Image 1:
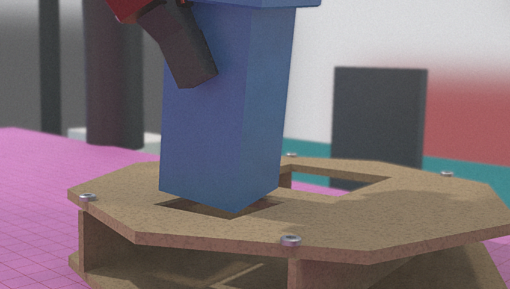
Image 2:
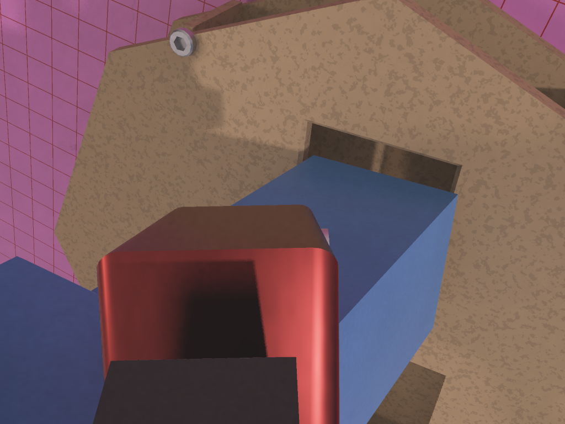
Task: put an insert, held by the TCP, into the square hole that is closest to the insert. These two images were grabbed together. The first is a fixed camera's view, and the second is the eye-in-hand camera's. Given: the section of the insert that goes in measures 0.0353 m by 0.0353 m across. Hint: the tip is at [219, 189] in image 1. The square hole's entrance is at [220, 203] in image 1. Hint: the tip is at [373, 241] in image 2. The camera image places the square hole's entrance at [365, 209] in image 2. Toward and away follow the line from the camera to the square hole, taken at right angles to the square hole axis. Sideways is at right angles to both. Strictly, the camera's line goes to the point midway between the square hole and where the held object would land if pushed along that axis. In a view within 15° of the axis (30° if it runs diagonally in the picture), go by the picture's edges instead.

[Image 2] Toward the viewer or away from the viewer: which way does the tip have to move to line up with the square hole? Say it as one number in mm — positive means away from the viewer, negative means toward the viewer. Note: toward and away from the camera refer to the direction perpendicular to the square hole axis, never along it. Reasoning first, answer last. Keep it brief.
Image 2: tip at [373, 241], square hole at [365, 209]
Image 1: tip at [219, 189], square hole at [220, 203]
Let g be the gap along the axis, d the offset away from image 2's camera, and s the offset to the right in image 2
s ≈ 5.6 mm
In image 2 it looks 5.4 mm out along the axis: 0.59 g + 0.81 d - 0.03 s = 5.4
In image 1 it looks 5.7 mm out along the axis: 0.97 g + 0.13 d + 0.18 s = 5.7
Solving: g = 4.3 mm, d = 3.7 mm
Answer: -3.7
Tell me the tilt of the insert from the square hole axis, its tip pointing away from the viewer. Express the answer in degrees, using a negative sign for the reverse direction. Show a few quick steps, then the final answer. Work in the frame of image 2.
If it were straight, the insert would be seen about 38° from end-on
It's seen about 36° from end-on
Its rear end leans 38 - 36 = 2° toward the viewer, so its tip points away from the viewer
Answer: 2
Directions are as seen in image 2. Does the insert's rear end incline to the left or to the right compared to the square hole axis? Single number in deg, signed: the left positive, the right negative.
9
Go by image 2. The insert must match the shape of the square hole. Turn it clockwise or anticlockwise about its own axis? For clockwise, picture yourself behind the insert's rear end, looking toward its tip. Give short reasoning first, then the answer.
Across its tip, its midline runs from [309, 220] to [444, 264]
Matched to the square hole, that would run from [310, 213] to [443, 271]
So it's rolled about 6° anticlockwise
Answer: Clockwise
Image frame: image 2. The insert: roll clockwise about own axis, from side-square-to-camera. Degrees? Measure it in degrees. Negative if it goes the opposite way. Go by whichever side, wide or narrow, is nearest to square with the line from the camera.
-33
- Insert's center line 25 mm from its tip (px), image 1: [224, 129]
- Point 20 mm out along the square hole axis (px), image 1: [221, 153]
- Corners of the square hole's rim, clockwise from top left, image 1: [156, 204], [213, 190], [282, 202], [229, 219]
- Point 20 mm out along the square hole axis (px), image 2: [335, 255]
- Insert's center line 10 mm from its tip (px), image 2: [354, 259]
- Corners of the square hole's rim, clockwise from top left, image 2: [305, 123], [456, 167], [421, 289], [291, 243]
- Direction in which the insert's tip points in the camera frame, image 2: [0.54, -0.37, 0.76]
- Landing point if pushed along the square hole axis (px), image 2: [379, 232]
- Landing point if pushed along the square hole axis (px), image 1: [219, 199]
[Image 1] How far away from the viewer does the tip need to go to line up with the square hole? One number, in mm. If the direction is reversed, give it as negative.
-6.7
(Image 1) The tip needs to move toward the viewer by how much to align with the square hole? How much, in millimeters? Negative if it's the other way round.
6.7
